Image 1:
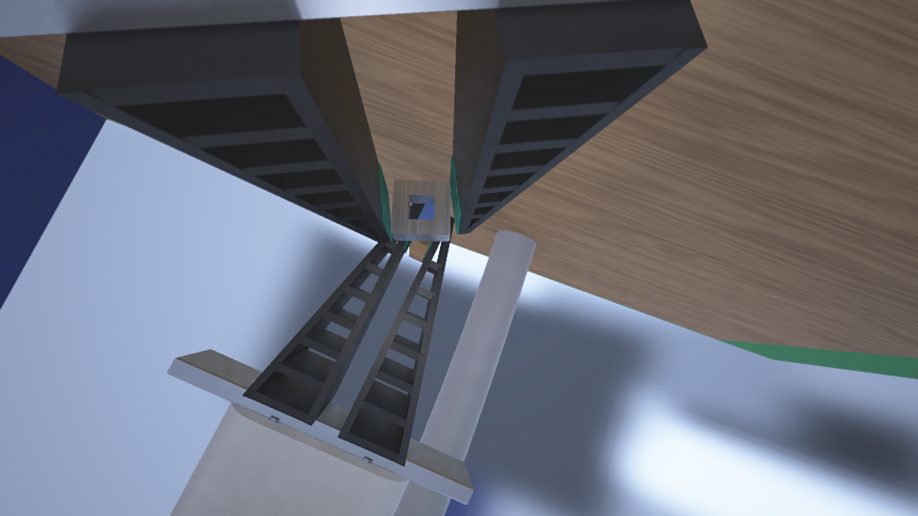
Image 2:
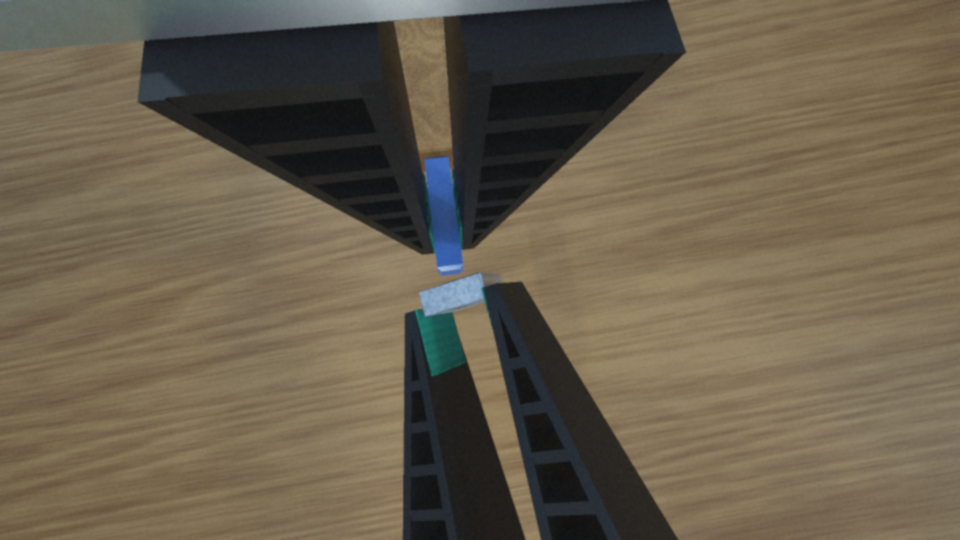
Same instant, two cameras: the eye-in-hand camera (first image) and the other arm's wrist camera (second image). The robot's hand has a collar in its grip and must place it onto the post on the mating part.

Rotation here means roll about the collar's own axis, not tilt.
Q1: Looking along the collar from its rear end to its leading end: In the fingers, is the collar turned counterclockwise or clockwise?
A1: Clockwise
